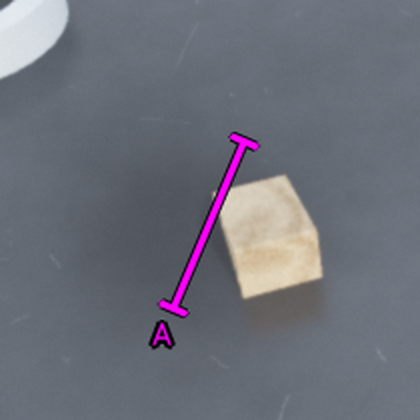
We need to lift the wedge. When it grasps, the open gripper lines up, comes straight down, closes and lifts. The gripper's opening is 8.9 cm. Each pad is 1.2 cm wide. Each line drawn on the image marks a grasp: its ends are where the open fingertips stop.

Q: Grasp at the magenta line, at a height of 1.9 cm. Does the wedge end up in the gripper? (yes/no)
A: no
